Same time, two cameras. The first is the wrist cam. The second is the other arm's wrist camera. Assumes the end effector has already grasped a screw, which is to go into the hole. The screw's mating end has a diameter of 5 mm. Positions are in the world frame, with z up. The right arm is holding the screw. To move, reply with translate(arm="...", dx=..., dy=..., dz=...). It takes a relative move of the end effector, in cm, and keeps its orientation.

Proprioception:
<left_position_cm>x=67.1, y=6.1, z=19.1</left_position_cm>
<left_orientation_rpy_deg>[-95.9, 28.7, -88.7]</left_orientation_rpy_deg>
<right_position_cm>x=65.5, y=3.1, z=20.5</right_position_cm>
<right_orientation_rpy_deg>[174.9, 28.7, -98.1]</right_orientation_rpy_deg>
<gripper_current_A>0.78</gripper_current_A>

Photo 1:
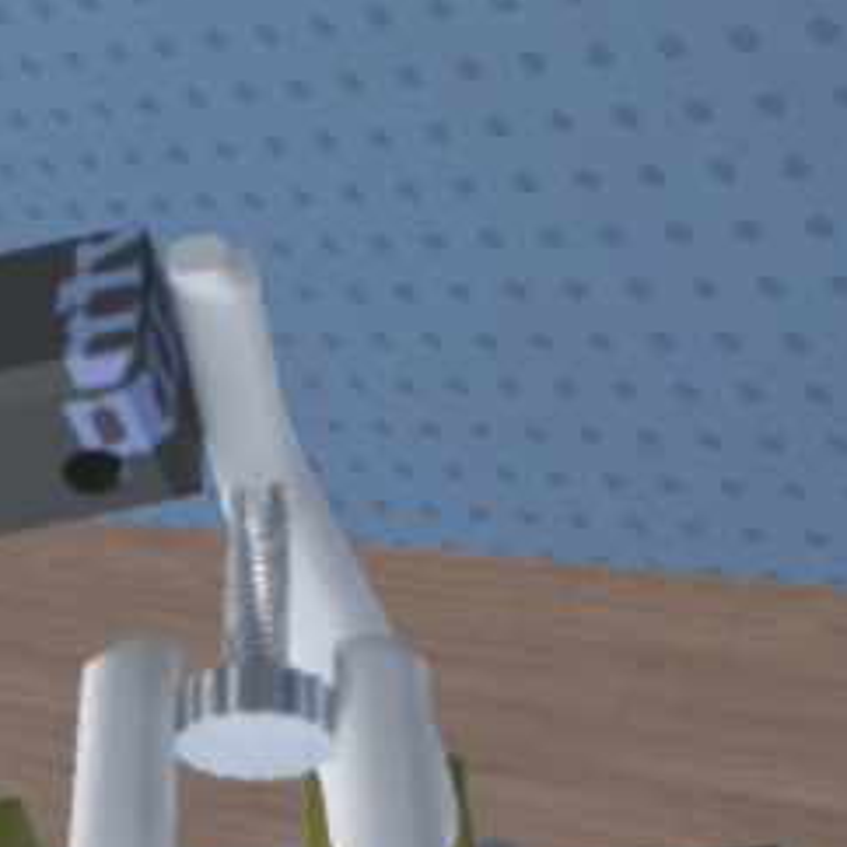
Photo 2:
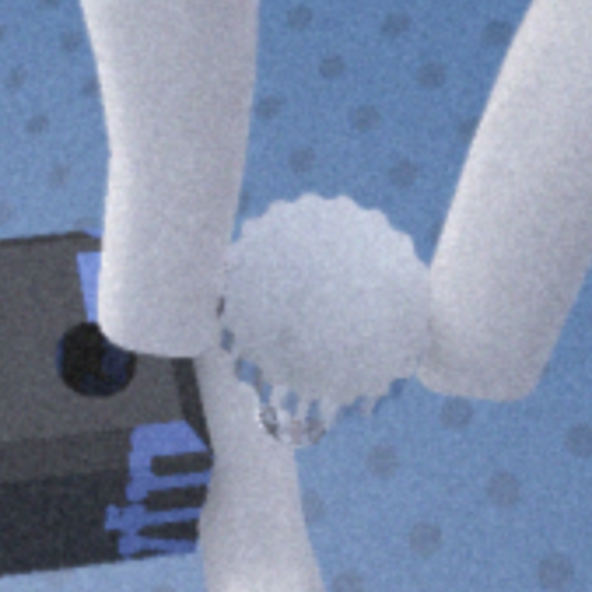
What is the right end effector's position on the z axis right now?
20.5

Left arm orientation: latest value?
[-95.9, 28.7, -88.7]
